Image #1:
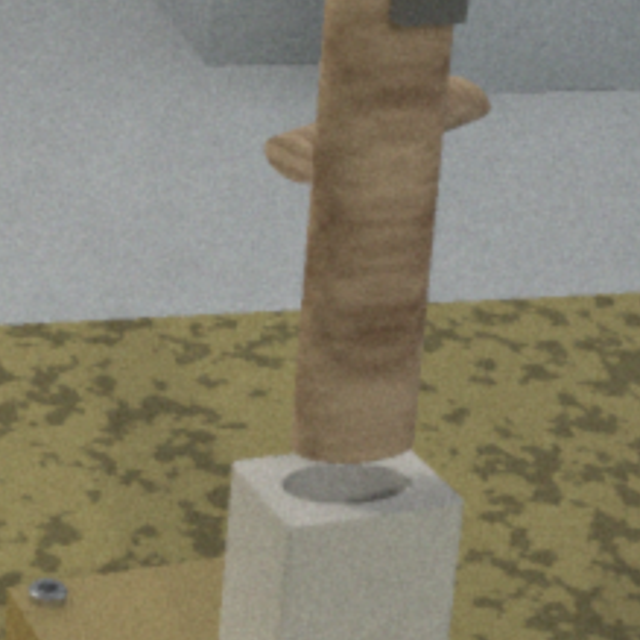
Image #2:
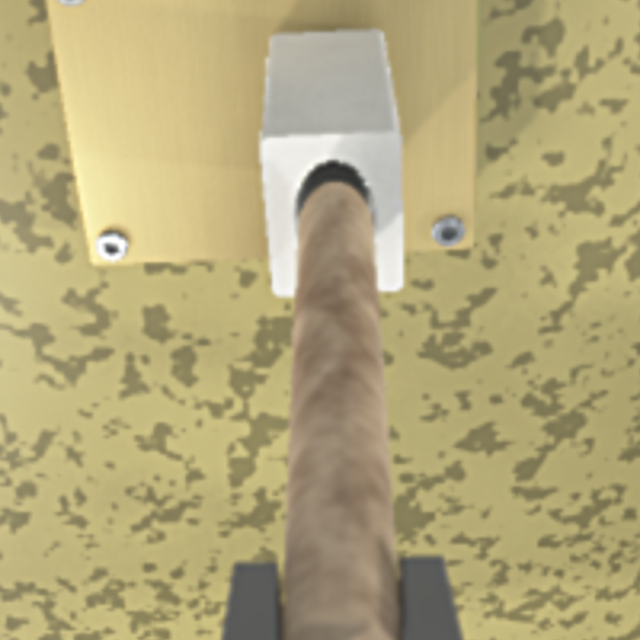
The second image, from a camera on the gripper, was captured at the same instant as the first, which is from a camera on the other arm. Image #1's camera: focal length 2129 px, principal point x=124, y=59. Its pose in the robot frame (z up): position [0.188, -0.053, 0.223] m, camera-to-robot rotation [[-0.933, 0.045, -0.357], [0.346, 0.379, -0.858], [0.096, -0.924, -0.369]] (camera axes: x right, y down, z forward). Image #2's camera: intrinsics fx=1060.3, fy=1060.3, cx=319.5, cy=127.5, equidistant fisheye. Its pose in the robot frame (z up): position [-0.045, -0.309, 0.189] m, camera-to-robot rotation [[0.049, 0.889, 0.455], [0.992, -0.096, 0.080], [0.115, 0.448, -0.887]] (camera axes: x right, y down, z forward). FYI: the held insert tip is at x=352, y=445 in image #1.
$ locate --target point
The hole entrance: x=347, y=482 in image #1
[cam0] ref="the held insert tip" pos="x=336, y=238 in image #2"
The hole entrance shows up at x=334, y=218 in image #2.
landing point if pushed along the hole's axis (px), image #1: x=348, y=482
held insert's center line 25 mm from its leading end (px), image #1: x=365, y=290
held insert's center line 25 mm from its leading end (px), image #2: x=337, y=340
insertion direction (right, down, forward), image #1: [-0.06, 0.96, 0.28]
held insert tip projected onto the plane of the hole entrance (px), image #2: x=335, y=217
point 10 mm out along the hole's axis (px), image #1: x=353, y=422
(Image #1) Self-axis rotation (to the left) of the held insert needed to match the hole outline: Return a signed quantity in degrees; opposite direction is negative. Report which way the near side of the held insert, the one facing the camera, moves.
-1
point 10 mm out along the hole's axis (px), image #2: x=336, y=253
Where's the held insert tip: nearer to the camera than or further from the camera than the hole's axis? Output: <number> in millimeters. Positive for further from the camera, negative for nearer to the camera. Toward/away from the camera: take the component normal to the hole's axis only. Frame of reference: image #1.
0.0
